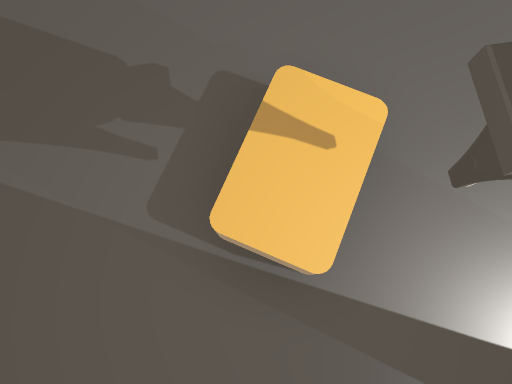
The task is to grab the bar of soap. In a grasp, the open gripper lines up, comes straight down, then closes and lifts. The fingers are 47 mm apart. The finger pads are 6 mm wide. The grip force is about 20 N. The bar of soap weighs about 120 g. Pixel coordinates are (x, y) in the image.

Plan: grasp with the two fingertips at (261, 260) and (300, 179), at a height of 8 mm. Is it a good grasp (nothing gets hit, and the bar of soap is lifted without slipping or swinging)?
No.
